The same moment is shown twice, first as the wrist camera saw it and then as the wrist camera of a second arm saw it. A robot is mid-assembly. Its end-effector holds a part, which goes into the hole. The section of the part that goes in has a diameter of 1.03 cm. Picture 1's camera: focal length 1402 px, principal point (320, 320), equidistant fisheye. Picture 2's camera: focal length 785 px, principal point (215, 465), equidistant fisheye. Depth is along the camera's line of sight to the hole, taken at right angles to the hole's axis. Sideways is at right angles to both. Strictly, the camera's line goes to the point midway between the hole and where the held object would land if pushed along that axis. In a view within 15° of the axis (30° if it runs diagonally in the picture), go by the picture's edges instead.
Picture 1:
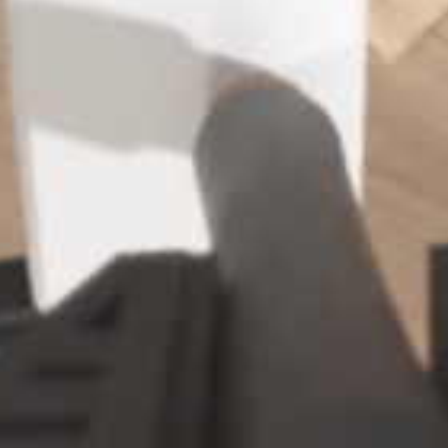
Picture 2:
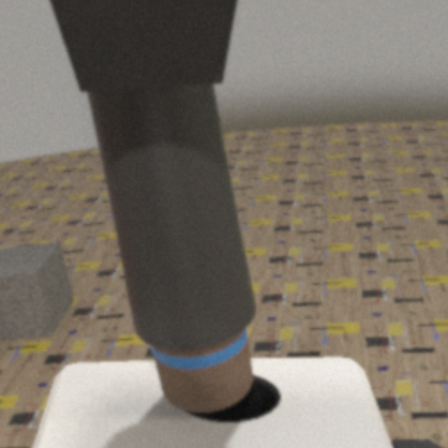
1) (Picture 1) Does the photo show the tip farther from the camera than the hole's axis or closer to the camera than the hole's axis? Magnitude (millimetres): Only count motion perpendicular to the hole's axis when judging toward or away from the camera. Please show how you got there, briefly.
Picture 1: tip at (261, 127), hole at (259, 142)
Picture 2: tip at (207, 383), hole at (229, 395)
Let g be the gap along the axis, d the offset away from picture 1's camera, and s the offset to the right in picture 1
s ≈ 0.8 mm
In picture 1 it looks -1.2 mm out along the axis: 0.48 g + 0.88 d - 0.01 s = -1.2
In picture 2 it looks 1.3 mm out along the axis: 0.87 g + 0.22 d + 0.44 s = 1.3
Solving: g = 1.7 mm, d = -2.3 mm
So: 2.3 mm closer
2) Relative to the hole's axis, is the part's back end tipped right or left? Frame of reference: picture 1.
left
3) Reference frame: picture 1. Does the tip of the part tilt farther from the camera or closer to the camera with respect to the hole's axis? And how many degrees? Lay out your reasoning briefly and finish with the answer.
If it were straight, the part would be seen about 28° from end-on
It's seen about 18° from end-on
Its back end leans 28 - 18 = 10° closer to the camera, so its tip points farther from the camera
So: 10° farther
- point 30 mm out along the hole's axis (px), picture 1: (348, 312)
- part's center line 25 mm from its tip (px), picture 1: (284, 227)
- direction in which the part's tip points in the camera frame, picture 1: [-0.11, -0.42, 0.90]
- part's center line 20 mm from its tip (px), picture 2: (176, 223)
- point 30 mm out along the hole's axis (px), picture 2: (227, 129)
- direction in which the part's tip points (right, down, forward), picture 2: [0.14, 0.71, 0.68]
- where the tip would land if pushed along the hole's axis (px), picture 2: (208, 397)
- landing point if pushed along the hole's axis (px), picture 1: (257, 119)
